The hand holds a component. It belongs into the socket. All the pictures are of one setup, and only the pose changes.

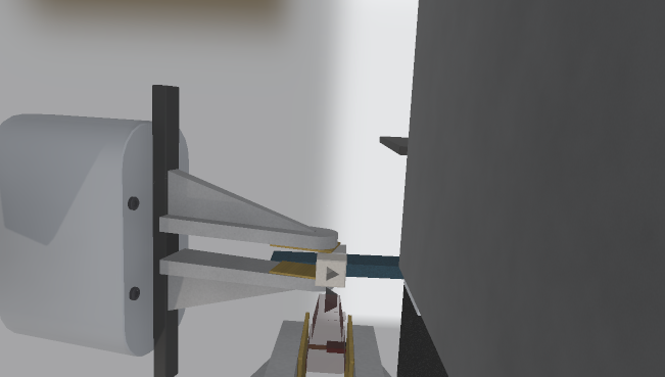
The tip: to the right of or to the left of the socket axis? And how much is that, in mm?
0.0 mm

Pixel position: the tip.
(329, 293)

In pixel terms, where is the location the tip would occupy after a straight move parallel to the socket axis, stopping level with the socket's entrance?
(330, 274)

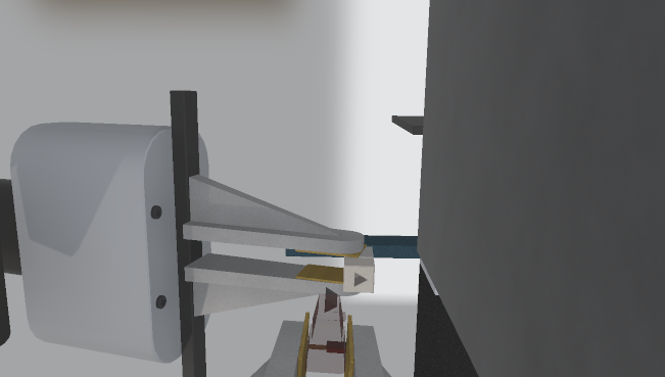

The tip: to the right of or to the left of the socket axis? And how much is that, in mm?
left, 9.0 mm

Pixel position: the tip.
(329, 293)

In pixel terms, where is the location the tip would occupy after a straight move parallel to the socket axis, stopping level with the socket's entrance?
(331, 274)

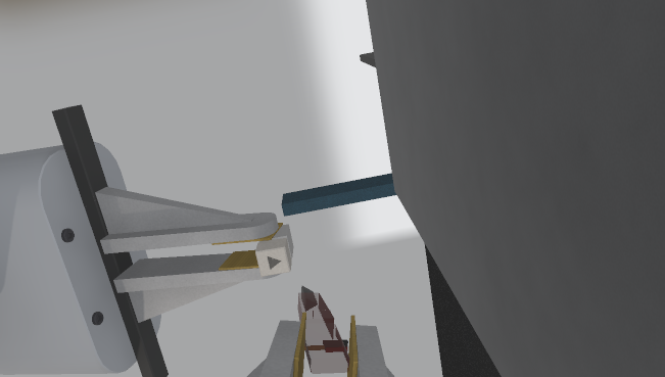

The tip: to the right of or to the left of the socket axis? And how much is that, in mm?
right, 11.2 mm

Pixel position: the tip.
(305, 291)

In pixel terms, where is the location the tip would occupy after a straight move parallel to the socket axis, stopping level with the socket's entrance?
(306, 263)

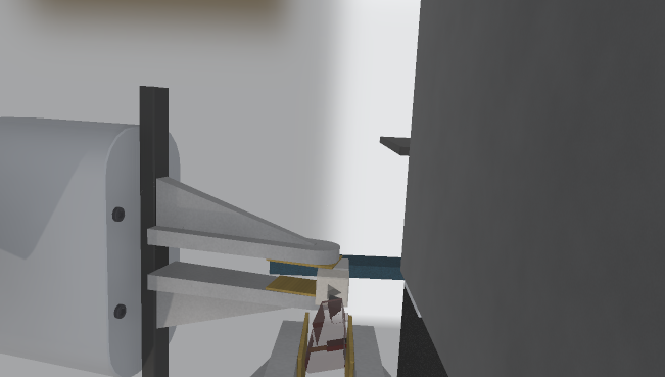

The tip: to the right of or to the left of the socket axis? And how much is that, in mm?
right, 0.9 mm

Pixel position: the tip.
(334, 299)

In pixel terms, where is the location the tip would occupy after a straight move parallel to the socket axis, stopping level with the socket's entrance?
(334, 294)

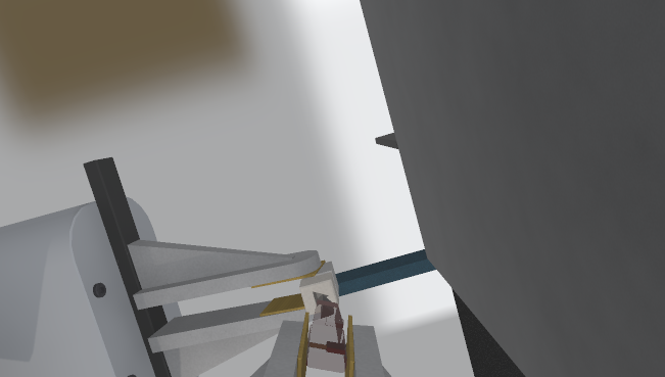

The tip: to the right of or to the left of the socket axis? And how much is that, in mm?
right, 2.0 mm

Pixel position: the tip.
(325, 301)

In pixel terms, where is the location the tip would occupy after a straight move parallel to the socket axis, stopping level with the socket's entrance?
(325, 298)

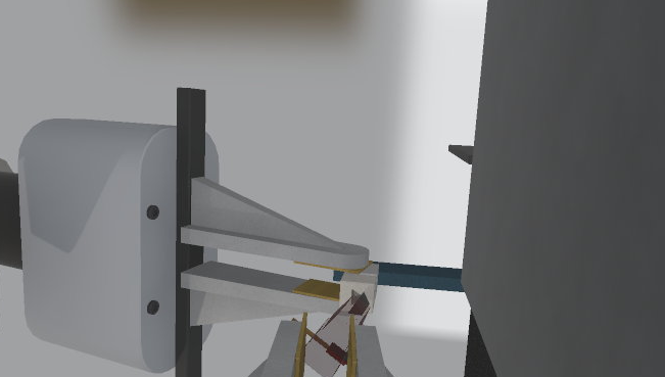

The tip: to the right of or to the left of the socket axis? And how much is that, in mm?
right, 2.1 mm

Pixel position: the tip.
(363, 298)

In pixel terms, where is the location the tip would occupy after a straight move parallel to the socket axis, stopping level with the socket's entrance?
(363, 298)

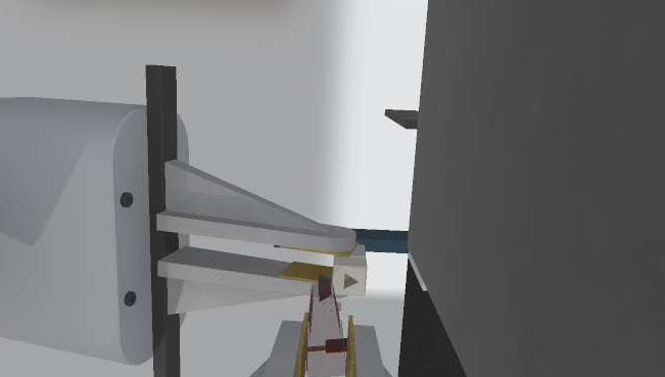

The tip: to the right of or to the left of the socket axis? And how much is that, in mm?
left, 8.0 mm

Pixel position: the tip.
(322, 279)

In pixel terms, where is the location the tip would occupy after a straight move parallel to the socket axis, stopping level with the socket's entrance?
(322, 278)

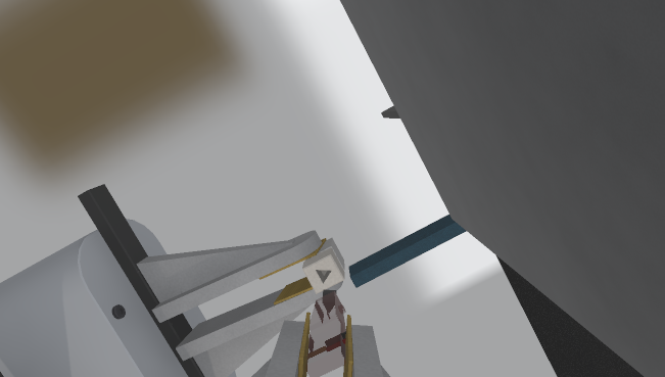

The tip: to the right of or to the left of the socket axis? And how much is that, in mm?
right, 2.4 mm

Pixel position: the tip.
(329, 293)

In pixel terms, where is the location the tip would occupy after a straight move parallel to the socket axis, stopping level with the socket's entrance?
(330, 286)
